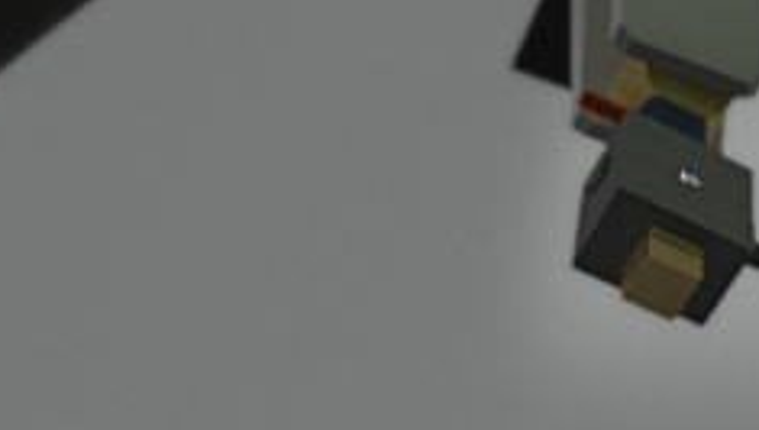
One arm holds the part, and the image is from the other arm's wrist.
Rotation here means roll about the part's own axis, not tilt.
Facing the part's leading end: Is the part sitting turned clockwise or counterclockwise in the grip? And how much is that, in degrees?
Clockwise, 6°
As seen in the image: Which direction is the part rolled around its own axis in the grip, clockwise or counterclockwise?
Clockwise
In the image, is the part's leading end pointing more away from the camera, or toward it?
Toward
